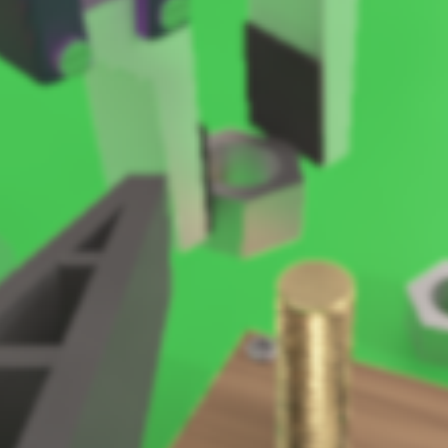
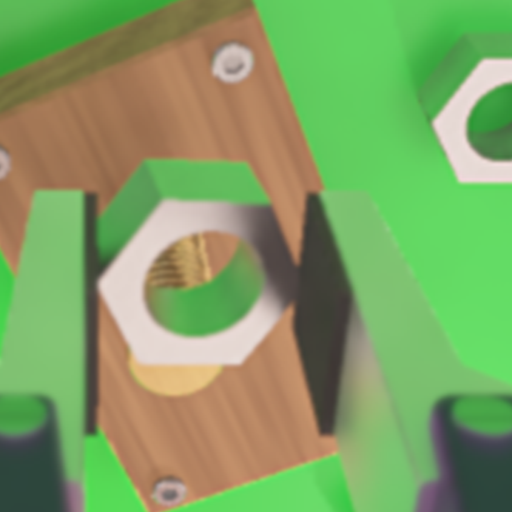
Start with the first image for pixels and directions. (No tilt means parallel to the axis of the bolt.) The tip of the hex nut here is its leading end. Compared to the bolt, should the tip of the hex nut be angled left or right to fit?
Right.
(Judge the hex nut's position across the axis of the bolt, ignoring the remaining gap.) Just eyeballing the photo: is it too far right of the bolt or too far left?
It's too far left.
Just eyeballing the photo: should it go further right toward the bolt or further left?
It should go further right.
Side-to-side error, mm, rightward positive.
-12.3 mm
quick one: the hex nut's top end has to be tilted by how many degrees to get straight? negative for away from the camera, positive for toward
+6°
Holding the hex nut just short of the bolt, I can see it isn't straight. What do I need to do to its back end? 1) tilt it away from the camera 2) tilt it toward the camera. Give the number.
2
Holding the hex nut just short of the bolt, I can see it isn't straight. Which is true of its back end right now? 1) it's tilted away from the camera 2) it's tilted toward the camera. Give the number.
1
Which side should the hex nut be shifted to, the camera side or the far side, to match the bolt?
The camera side, 12.7 mm.
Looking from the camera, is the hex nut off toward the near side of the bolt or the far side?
Far side
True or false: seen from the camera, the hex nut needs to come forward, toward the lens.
True
